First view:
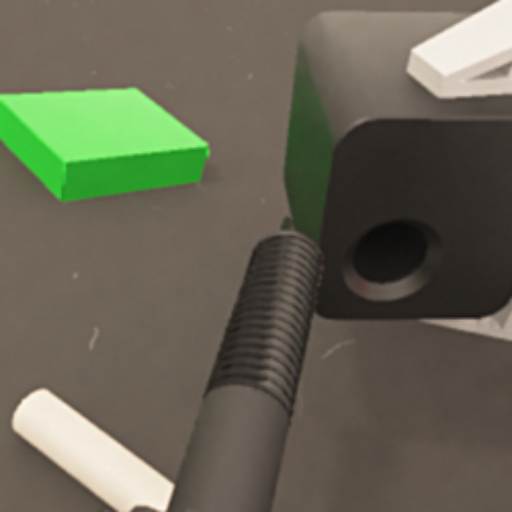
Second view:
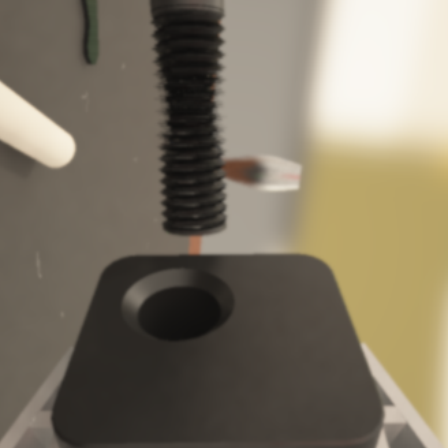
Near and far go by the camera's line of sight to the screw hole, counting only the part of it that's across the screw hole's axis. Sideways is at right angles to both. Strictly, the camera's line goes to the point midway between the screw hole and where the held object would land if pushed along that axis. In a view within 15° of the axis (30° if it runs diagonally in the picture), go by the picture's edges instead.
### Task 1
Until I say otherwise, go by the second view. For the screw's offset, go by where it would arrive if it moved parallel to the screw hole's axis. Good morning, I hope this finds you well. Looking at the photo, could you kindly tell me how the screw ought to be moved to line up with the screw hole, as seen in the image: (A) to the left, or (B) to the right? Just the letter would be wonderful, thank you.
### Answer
A
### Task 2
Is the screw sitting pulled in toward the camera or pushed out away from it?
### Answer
Pushed out away from the camera, 18 mm.
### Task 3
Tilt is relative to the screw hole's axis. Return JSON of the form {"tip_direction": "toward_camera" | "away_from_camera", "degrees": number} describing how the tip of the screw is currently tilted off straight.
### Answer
{"tip_direction": "toward_camera", "degrees": 15}
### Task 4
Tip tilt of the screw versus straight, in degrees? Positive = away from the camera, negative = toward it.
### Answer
-15°
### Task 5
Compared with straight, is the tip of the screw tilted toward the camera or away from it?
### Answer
The tip is tilted 15° toward the camera.
